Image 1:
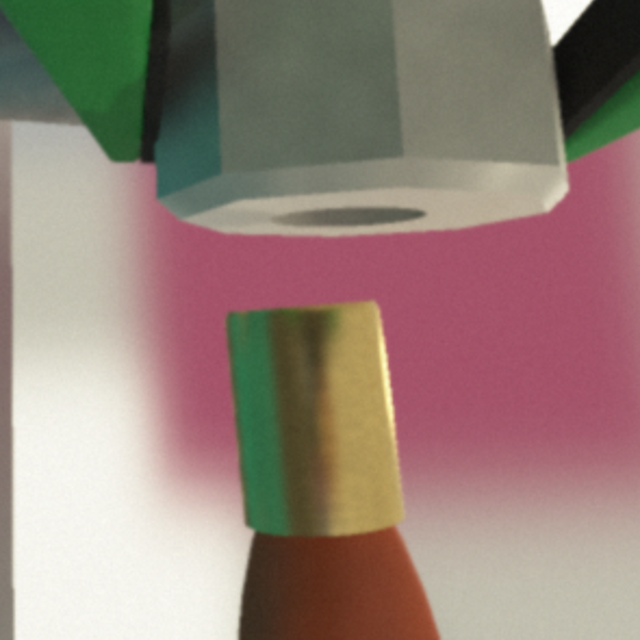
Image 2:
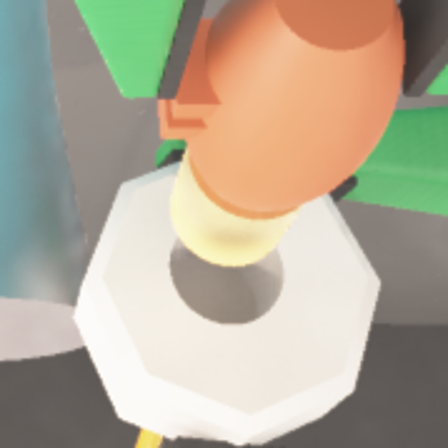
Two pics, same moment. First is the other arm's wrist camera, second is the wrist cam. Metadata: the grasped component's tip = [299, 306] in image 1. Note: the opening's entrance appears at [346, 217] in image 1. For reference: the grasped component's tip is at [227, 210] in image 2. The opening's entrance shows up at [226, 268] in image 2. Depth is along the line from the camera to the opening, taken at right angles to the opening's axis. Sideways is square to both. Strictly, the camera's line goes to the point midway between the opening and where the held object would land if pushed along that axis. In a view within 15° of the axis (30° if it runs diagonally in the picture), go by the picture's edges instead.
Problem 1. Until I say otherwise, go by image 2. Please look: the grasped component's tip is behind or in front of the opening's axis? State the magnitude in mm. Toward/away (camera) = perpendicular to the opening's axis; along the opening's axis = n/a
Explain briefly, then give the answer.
Image 2: tip at [227, 210], opening at [226, 268]
Image 1: tip at [299, 306], opening at [346, 217]
Let g be the gap along the axis, d the offset away from image 2's camera, and s the offset to the right in image 2
s ≈ -4.0 mm
In image 2 it looks 7.5 mm out along the axis: 0.37 g + 0.93 d + 0.03 s = 7.5
In image 1 it looks 9.8 mm out along the axis: 0.99 g - 0.08 d - 0.09 s = 9.8
Solving: g = 9.9 mm, d = 4.3 mm
So: 4.3 mm behind
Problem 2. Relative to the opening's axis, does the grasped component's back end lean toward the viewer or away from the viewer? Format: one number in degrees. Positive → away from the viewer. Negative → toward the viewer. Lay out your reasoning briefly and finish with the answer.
Tip at [227, 210]
50 mm back along its center line: [296, 72]
If it were straight, that would be at [311, 47]
The difference has a component of 28.1 px toward the viewer
At about 7.59 px/mm, that's 28.1 / 7.59 = 3.7 mm
Its back end leans asin(3.7 / 50) = 4° that way, so its tip points away from the viewer
So: -4
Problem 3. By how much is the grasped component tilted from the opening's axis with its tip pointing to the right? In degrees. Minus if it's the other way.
0
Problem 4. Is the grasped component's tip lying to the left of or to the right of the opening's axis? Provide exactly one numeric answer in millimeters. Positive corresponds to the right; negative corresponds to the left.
-4.0
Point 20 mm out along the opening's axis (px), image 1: [358, 398]
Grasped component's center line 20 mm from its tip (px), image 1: [320, 489]
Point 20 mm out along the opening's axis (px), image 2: [253, 222]
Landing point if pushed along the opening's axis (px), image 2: [215, 233]
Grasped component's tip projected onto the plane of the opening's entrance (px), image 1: [295, 220]
